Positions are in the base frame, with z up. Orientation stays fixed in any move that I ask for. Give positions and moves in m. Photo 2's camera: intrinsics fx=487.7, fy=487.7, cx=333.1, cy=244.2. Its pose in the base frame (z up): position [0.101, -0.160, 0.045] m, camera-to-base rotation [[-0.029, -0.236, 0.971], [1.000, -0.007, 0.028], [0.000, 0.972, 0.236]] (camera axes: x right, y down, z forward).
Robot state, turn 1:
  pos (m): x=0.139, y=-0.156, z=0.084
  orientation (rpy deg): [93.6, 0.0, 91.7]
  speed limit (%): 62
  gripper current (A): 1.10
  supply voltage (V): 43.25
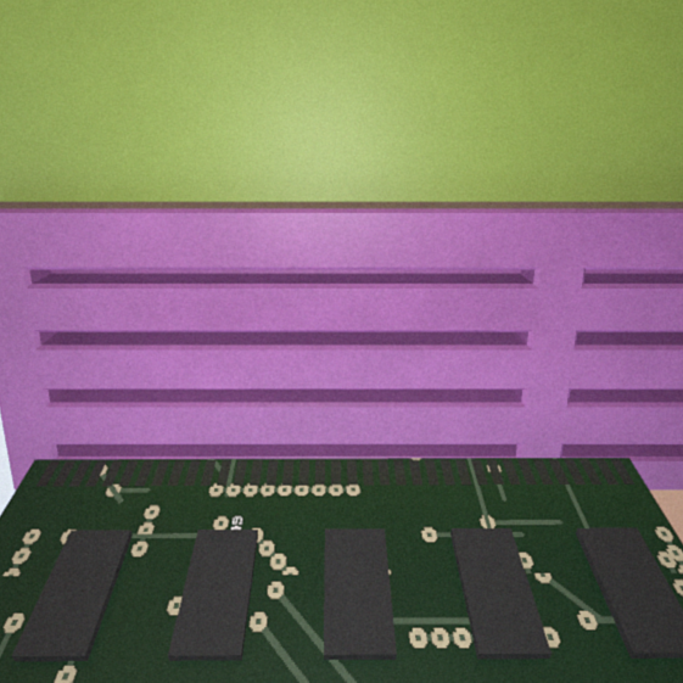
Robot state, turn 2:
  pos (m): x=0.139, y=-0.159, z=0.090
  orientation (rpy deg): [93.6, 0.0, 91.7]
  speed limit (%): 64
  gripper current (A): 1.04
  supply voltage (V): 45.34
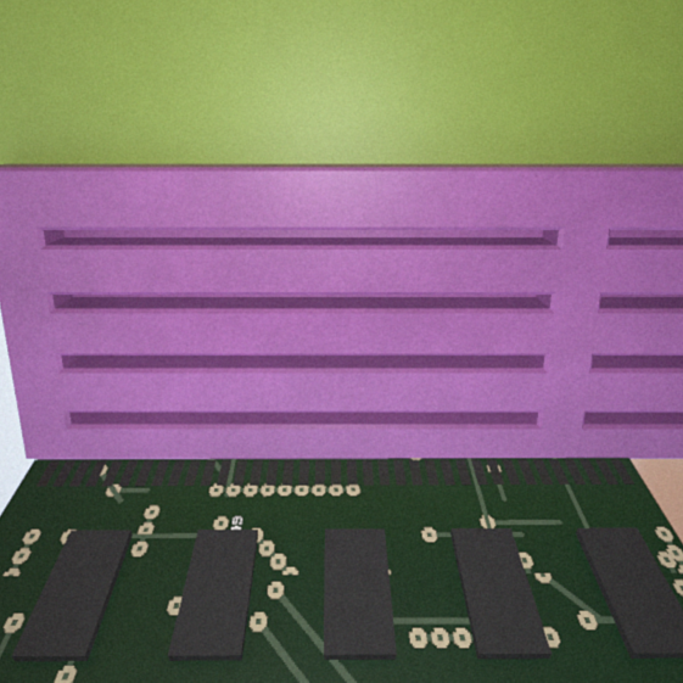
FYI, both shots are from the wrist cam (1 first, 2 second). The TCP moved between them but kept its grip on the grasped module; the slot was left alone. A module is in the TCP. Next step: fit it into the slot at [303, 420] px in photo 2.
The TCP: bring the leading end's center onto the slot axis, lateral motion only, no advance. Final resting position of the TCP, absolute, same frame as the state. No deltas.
x=0.139, y=-0.164, z=0.095
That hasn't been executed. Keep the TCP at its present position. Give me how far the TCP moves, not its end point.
x=0.000, y=0.000, z=0.000
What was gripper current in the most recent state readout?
1.04 A
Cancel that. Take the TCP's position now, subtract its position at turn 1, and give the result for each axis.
x=0.000, y=-0.003, z=0.006
